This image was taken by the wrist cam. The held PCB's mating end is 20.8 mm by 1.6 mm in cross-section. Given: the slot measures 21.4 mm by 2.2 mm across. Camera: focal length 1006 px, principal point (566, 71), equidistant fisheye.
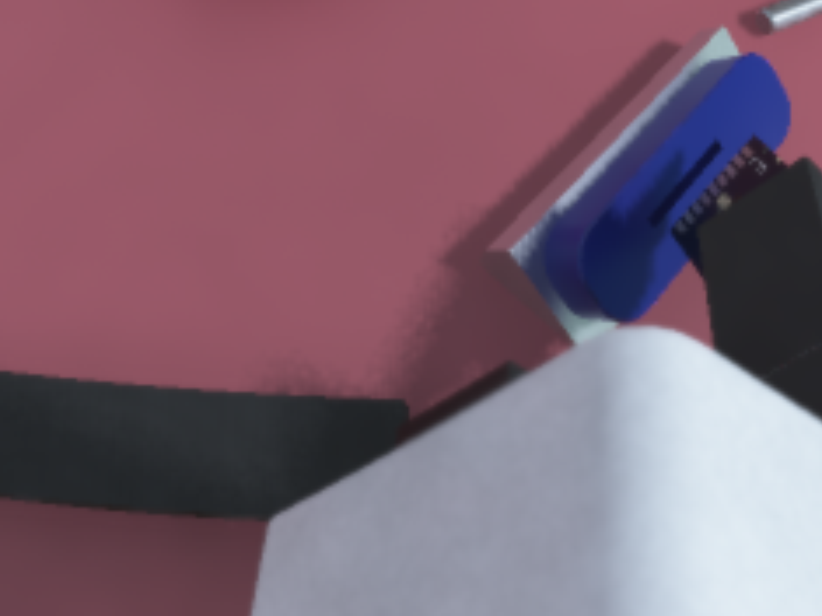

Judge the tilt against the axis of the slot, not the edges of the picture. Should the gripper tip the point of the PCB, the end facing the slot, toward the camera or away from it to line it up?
Toward the camera
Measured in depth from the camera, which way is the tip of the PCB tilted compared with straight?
Away from the camera
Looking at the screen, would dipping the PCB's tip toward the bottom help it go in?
Yes
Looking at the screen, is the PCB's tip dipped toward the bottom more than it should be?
No
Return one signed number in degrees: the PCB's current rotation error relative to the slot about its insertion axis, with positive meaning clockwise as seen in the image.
-19.6
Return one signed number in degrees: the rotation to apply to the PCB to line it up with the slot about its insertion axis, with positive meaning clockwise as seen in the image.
19.6
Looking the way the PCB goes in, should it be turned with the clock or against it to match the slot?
With it
